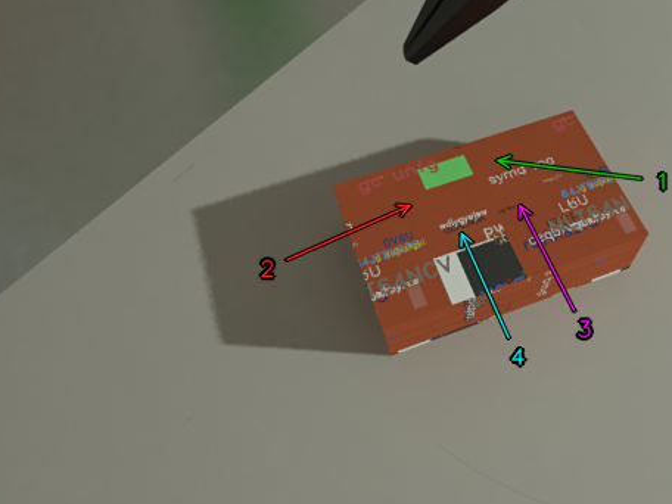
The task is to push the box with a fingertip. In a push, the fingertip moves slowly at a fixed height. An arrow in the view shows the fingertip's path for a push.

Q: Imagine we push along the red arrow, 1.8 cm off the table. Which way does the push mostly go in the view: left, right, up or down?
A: right

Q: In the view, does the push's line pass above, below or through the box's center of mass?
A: Above it

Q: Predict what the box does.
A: It slides, and turns clockwise by about 20° (seen from above).
